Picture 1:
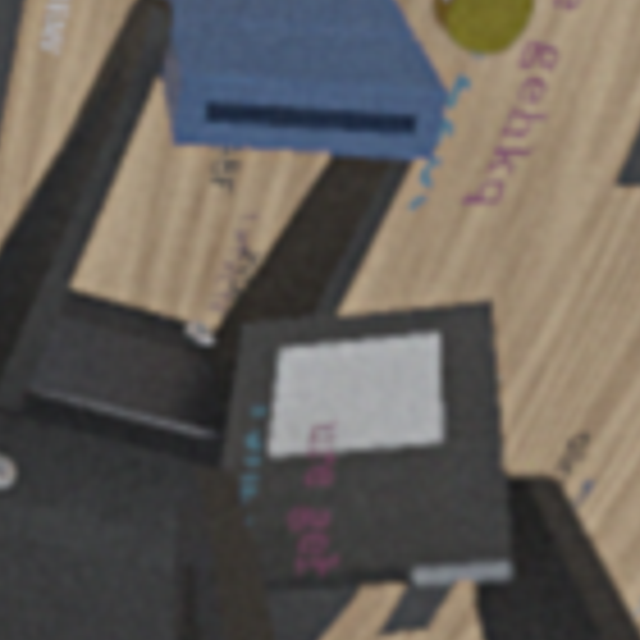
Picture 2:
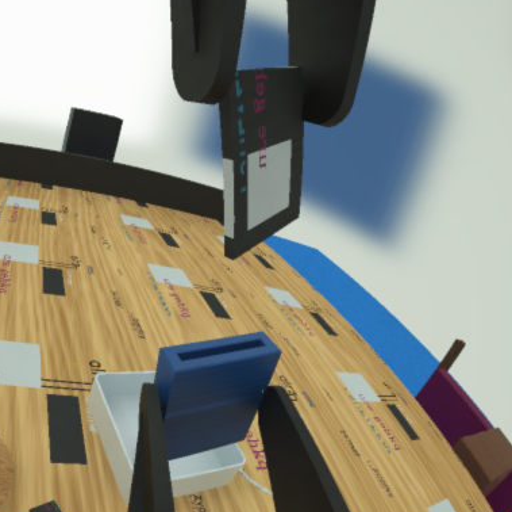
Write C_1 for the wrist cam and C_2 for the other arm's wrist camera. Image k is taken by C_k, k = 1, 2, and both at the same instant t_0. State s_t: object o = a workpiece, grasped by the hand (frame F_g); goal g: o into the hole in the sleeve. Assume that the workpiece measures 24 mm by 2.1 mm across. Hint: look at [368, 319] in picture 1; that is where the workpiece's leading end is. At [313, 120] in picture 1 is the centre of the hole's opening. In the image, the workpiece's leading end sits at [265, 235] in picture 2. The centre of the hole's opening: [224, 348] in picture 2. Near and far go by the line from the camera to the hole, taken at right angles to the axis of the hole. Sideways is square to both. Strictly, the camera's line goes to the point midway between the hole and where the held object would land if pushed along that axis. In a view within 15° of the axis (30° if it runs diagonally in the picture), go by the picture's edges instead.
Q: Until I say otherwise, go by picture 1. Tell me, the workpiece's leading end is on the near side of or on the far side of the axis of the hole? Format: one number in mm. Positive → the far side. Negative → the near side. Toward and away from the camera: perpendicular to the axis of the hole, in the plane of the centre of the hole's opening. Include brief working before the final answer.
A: Picture 1: leading end at [368, 319], hole at [313, 120]
Picture 2: leading end at [265, 235], hole at [224, 348]
Let g be the gap along the axis, d the offset away from picture 1's camera, and s the offset to the right in picture 1
s ≈ -1.5 mm
In picture 1 it looks 19.4 mm out along the axis: 0.53 g + 0.85 d + 0.01 s = 19.4
In picture 2 it looks 23.5 mm out along the axis: 0.81 g - 0.23 d + 0.54 s = 23.5
Solving: g = 31.0 mm, d = 3.5 mm
Final answer: 3.5

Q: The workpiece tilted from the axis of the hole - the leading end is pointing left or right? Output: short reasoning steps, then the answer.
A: Leading end at [368, 319]
30 mm back along its center line: [357, 561]
If it were straight, that would be at [442, 559]
The difference has a component of 81.3 px left
At about 12.8 px/mm, that's 81.3 / 12.8 = 6.4 mm
Its tail end leans asin(6.4 / 30) = 12° that way, so its leading end points right
Final answer: right

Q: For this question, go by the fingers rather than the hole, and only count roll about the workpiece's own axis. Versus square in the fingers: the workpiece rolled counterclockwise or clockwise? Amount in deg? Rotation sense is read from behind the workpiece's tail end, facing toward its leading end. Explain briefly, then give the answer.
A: Across its leading end, its midline runs from [245, 331] to [493, 306]
Square in the fingers, that would run from [244, 296] to [488, 341]
So it's rolled about 20° counterclockwise
Final answer: counterclockwise, 20°

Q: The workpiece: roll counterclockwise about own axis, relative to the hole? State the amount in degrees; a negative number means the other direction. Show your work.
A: Across its leading end, its midline runs from [245, 331] to [493, 306]
Matched to the hole, that would run from [244, 297] to [489, 341]
So it's rolled about 20° counterclockwise
Final answer: 20

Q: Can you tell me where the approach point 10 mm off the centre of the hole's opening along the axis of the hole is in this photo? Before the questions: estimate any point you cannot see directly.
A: [330, 167]

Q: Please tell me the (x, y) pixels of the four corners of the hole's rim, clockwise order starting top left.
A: [207, 103], [418, 116], [414, 137], [204, 124]

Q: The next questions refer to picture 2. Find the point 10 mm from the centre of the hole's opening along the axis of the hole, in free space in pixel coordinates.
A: [233, 314]

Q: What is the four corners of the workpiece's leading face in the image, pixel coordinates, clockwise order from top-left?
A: [224, 257], [291, 215], [299, 218], [233, 261]

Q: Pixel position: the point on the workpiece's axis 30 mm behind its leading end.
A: [265, 80]

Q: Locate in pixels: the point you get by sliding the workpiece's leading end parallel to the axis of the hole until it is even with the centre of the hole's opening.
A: [232, 358]

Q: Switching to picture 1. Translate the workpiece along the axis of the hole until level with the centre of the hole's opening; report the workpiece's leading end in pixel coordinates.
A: [310, 149]
